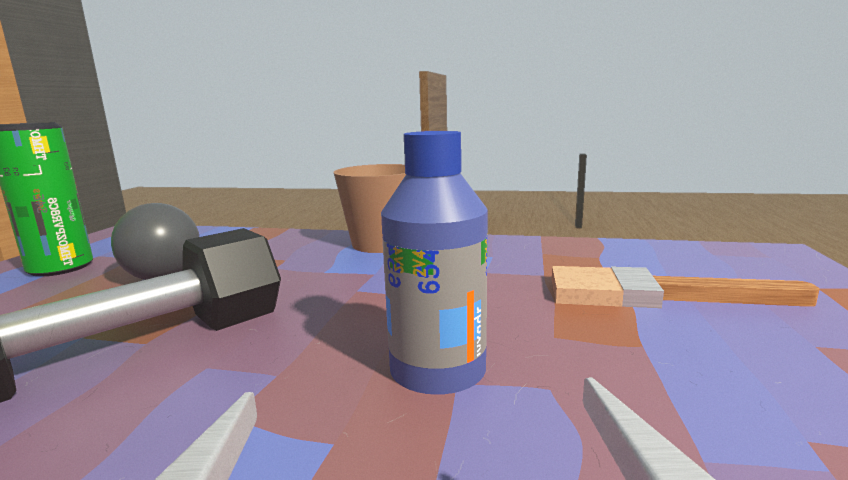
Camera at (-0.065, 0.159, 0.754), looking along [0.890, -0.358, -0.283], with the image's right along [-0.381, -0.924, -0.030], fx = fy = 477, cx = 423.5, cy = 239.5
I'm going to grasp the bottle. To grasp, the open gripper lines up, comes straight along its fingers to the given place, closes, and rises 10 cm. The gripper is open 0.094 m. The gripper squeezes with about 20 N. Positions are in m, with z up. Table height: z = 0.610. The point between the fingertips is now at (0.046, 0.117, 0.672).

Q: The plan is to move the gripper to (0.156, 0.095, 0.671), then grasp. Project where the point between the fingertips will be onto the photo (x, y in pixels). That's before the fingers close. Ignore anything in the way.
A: (381, 270)

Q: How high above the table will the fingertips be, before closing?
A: 0.061 m

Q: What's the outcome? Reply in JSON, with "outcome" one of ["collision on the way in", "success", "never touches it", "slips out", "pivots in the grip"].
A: {"outcome": "collision on the way in"}

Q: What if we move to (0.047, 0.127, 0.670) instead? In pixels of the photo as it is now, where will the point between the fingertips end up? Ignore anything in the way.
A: (387, 411)

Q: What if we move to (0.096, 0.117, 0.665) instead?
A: (372, 343)

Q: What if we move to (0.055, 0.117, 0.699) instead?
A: (405, 298)

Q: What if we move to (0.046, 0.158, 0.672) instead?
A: (271, 437)
